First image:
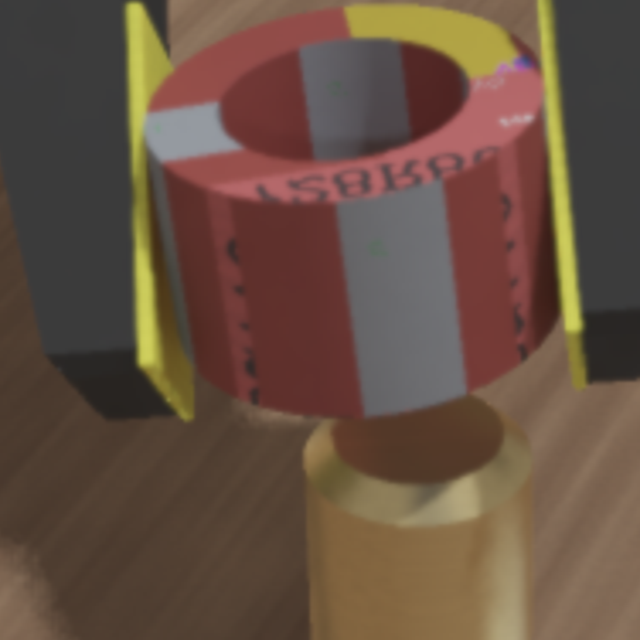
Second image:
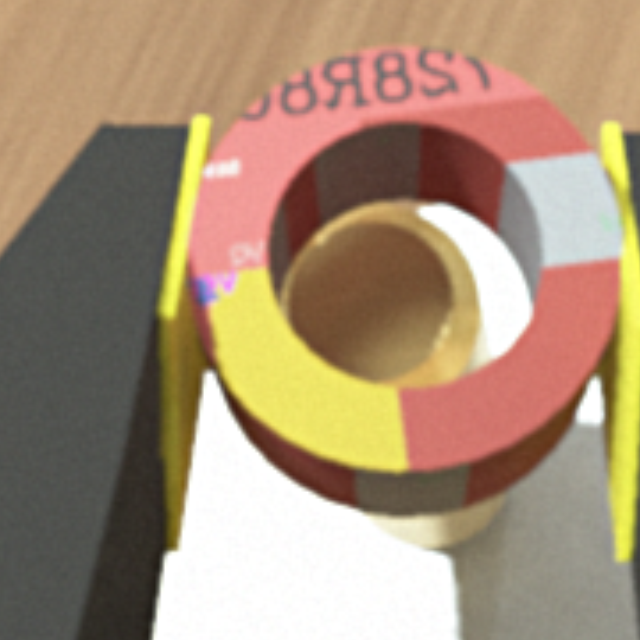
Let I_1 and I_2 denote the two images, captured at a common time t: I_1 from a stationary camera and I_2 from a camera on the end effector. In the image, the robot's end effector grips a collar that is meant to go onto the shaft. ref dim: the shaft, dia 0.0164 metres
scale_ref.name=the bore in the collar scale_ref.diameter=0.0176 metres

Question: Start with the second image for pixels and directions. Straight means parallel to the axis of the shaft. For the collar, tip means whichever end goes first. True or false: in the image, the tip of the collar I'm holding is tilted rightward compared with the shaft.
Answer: False
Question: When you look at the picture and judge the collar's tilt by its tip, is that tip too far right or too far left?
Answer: The tip is too far left.
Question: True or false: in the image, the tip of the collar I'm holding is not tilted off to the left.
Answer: False
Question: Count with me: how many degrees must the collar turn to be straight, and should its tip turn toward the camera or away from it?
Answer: 2 degrees, toward the camera.
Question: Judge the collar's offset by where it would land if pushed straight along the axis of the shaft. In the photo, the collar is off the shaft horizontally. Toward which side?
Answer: The right side
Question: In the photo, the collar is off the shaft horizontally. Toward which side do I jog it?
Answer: The left side
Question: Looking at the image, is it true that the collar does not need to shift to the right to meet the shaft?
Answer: Yes
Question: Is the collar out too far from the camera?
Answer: No
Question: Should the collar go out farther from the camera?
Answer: Yes
